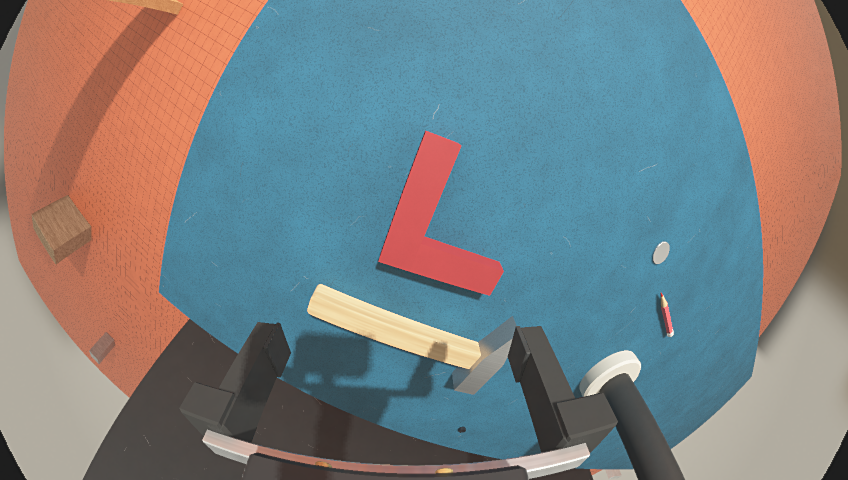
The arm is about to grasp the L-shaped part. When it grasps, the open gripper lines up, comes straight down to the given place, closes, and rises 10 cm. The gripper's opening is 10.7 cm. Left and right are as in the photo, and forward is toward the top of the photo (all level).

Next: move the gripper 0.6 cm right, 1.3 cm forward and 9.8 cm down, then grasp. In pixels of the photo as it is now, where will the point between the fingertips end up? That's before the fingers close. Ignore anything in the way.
(412, 232)

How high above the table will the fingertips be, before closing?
0.7 cm

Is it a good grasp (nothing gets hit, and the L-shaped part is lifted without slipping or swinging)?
Yes

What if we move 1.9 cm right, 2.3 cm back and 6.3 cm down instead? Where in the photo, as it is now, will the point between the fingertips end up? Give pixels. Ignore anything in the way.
(432, 301)

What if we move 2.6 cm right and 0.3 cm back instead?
(453, 348)

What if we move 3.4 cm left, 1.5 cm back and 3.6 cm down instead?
(344, 317)

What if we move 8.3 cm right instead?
(566, 334)
